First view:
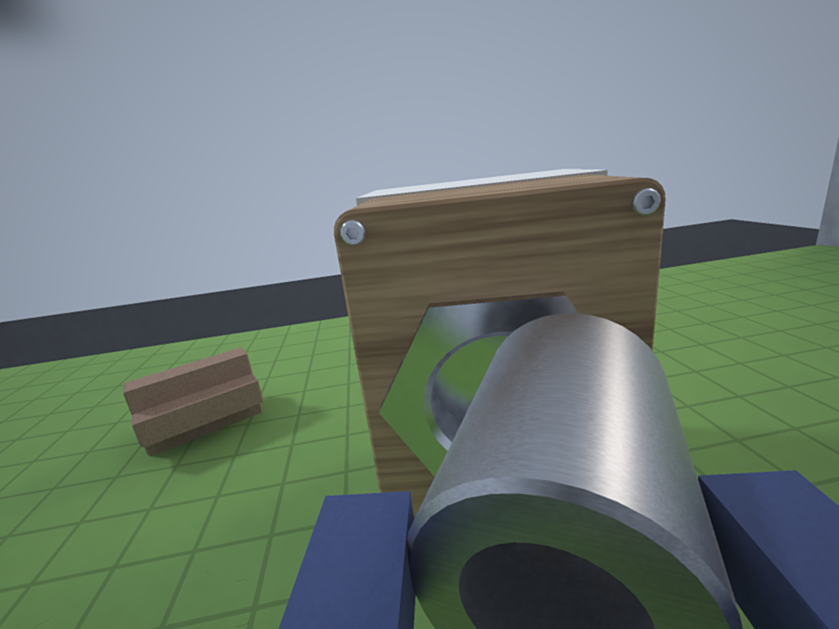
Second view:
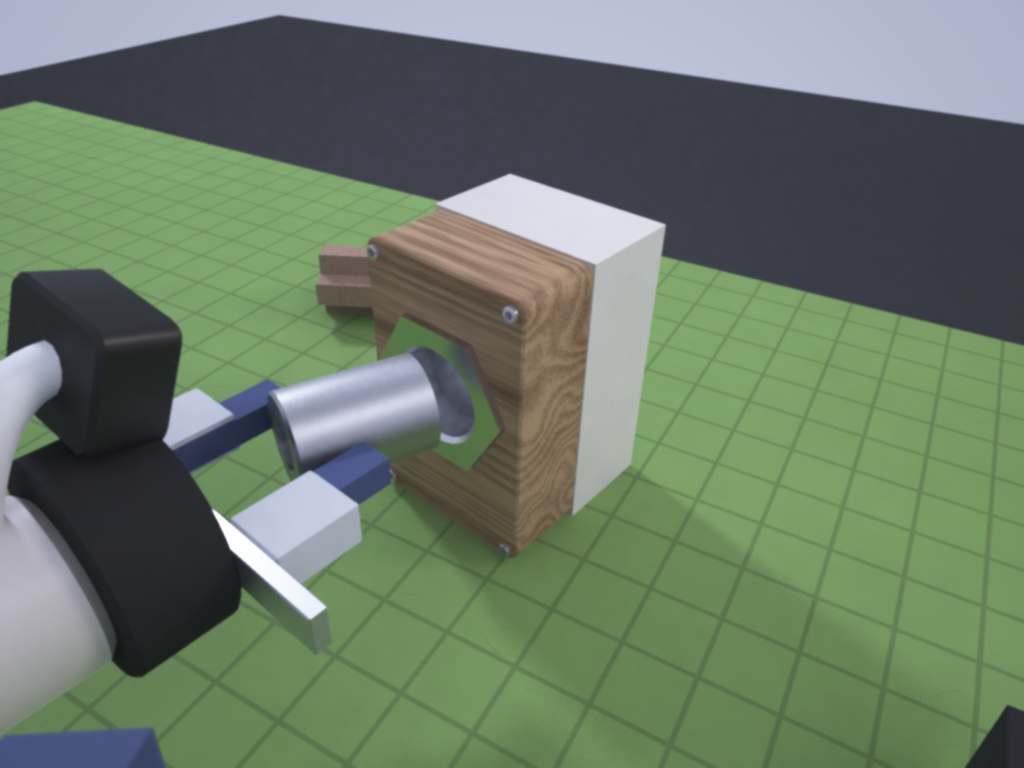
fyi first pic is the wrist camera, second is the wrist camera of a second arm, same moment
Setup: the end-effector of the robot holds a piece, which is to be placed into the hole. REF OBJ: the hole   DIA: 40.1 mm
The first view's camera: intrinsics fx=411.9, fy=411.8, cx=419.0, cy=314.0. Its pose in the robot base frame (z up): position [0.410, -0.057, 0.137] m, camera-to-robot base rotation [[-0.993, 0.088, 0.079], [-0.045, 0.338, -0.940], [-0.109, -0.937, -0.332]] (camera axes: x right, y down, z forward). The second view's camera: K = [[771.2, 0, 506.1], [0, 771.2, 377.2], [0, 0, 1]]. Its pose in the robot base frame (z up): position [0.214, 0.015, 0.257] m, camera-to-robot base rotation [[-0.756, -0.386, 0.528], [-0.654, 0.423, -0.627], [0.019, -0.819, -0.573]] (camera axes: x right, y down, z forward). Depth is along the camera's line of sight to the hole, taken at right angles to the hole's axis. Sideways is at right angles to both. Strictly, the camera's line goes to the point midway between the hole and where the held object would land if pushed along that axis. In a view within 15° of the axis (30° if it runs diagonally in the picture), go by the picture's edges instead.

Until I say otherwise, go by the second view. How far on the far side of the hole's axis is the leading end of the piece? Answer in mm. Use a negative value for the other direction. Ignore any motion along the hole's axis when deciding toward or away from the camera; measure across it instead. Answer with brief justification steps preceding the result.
The second view: leading end at [418, 401], hole at [434, 395]
The first view: leading end at [571, 391], hole at [502, 404]
Let g be the gap along the axis, d the offset away from the second view's camera, and s the offset downward in the second view
s ≈ -1.3 mm
In the second view it looks 6.1 mm out along the axis: 0.83 g + 0.55 d = 6.1
In the first view it looks 15.3 mm across the axis (right is positive): -0.82 d + 0.57 s = 15.3
Solving: g = 20.3 mm, d = -19.6 mm
=> -19.6

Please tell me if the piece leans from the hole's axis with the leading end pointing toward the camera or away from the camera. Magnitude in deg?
toward, 14°

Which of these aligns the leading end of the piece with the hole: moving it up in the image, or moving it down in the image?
down
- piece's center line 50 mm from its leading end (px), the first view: [549, 612]
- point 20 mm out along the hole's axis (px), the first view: [514, 450]
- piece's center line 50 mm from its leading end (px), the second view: [284, 442]
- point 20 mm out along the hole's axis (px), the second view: [398, 418]
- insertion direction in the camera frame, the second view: [0.65, -0.42, 0.63]
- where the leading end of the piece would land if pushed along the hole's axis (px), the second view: [457, 377]
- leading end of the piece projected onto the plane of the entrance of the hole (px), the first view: [548, 352]
